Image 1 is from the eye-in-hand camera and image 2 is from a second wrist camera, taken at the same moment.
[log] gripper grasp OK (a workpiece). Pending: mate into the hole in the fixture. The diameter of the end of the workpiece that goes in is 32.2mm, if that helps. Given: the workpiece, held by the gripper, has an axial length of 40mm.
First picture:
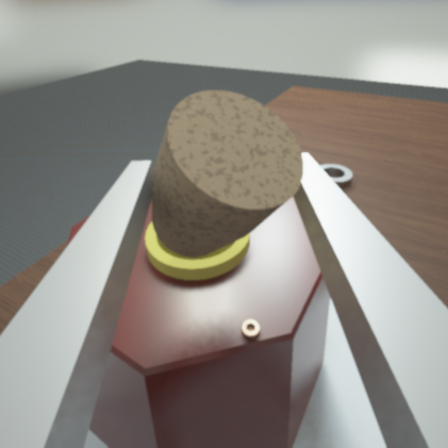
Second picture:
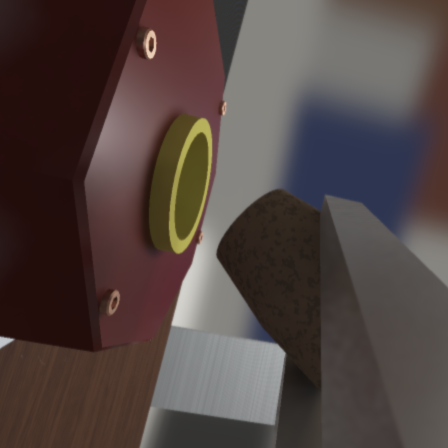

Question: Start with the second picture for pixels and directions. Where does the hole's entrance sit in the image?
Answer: [193, 187]

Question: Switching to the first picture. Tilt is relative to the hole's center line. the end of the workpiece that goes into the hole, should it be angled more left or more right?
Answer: right

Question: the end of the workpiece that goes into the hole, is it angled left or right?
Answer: left

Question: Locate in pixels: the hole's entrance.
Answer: [198, 229]

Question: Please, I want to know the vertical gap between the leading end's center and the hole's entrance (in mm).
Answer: 21.2 mm

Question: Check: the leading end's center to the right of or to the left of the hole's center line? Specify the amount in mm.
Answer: Left, 2.4 mm

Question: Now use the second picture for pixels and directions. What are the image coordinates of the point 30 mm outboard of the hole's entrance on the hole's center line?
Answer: [291, 209]

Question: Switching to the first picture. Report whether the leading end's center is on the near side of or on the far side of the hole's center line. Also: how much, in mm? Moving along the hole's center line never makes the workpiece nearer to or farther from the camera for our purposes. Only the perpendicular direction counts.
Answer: Near side, 21.4 mm

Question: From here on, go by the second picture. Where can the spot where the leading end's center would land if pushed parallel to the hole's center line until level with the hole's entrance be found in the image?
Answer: [168, 207]

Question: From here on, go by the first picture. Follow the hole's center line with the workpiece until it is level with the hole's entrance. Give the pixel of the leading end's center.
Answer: [194, 271]

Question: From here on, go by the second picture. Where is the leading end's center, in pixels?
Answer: [253, 225]

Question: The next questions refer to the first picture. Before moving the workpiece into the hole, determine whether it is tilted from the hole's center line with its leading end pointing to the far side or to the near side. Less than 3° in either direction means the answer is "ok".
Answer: Far side

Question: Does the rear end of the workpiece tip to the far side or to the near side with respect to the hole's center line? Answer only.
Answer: Near side

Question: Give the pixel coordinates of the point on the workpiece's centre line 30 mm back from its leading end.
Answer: [224, 165]

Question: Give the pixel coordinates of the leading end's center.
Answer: [190, 218]
